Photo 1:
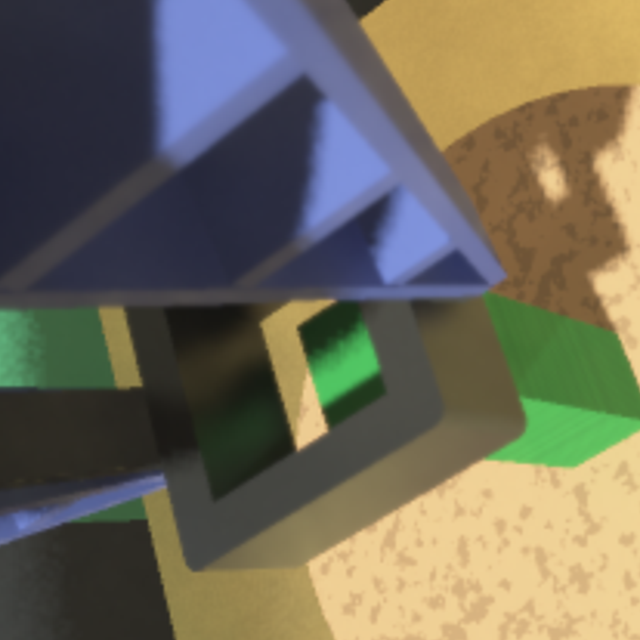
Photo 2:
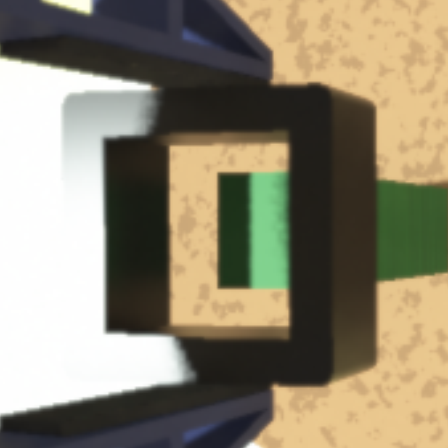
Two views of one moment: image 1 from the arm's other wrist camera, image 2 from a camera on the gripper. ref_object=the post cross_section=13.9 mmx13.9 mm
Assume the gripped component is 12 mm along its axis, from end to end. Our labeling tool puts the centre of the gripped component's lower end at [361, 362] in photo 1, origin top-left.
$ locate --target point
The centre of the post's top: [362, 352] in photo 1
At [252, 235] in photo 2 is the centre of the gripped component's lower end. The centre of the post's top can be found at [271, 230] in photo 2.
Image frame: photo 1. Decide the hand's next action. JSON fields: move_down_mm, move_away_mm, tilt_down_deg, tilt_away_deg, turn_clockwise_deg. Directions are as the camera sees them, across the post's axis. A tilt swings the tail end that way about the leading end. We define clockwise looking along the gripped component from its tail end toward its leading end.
{"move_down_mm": -1.0, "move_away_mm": 1.5, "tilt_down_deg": 0, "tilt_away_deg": 0, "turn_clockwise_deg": 0}
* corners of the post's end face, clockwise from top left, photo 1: [296, 326], [393, 260], [433, 380], [331, 444]
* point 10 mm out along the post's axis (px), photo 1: [287, 337]
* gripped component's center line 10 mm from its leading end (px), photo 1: [285, 347]
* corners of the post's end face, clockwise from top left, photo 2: [217, 172], [326, 170], [326, 289], [217, 288]
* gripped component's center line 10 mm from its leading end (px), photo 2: [205, 235]
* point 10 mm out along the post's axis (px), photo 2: [225, 230]
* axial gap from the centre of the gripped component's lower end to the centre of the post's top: 1.3 mm
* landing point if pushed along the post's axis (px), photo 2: [258, 235]
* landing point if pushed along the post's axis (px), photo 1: [370, 364]
